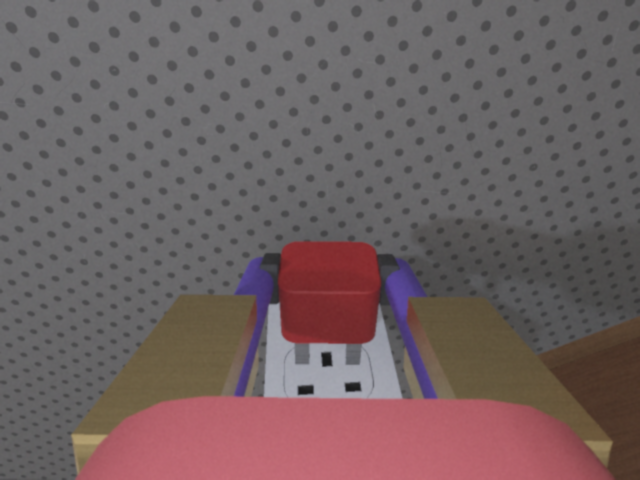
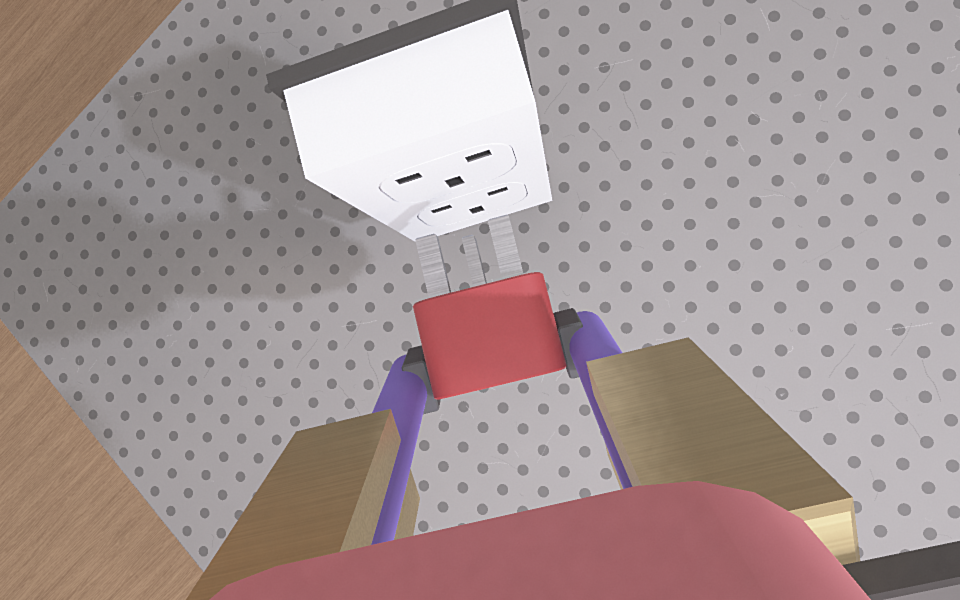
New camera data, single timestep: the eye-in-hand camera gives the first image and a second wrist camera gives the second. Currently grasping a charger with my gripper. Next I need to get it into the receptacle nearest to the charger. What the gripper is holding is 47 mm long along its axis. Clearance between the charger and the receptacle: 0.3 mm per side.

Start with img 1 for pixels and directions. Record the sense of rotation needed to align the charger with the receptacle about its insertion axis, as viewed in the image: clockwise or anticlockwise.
anticlockwise
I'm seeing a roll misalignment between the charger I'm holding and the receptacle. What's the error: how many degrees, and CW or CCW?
4° CW
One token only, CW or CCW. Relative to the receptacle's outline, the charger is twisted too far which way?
CW
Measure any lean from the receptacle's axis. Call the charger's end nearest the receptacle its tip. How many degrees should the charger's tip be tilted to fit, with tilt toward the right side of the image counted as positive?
2°
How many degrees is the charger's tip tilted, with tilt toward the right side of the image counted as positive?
-2°
